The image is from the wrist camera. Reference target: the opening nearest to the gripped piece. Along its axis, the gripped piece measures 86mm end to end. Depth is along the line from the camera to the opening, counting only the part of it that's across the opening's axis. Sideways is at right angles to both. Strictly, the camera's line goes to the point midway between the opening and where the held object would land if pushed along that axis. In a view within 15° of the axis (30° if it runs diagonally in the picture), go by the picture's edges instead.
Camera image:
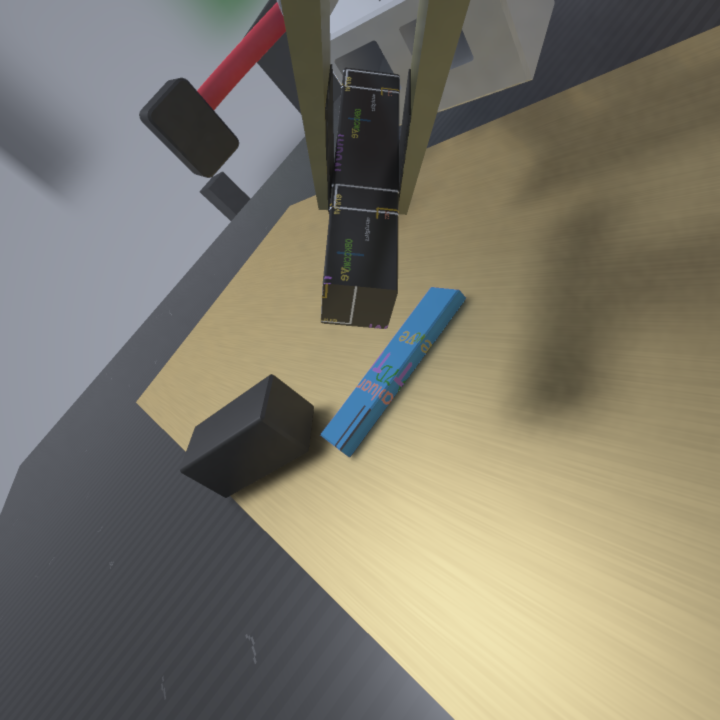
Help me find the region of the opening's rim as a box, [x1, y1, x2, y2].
[333, 39, 402, 105]
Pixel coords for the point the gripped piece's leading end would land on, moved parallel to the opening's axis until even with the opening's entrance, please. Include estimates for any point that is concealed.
(382, 68)
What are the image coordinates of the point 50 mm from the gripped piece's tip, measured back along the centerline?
(362, 206)
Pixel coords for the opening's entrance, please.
(367, 74)
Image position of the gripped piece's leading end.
(368, 97)
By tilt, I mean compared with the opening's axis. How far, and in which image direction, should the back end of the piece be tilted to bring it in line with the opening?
13° to the left
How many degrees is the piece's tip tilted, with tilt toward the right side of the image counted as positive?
-13°
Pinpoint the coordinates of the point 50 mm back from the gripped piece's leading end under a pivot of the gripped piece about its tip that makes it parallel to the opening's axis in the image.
(316, 207)
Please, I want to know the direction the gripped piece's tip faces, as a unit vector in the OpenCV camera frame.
[0.04, -0.89, 0.46]
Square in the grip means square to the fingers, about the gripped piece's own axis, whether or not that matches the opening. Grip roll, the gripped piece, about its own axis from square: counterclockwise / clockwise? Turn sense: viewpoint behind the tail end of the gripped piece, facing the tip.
Clockwise
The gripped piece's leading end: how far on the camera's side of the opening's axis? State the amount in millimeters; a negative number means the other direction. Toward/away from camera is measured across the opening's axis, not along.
+5.1
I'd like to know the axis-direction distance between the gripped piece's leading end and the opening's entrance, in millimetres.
15.2 mm
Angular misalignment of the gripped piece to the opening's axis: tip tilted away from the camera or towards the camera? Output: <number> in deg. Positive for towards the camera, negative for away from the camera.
-10
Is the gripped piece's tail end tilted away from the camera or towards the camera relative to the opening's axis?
Towards
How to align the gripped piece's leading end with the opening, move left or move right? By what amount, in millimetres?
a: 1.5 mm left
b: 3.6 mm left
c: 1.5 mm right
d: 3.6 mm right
b
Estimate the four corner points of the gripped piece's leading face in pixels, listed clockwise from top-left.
(343, 67), (400, 74), (391, 124), (339, 118)
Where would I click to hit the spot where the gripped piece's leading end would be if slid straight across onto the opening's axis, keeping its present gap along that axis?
(354, 102)
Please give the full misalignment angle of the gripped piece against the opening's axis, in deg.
17°
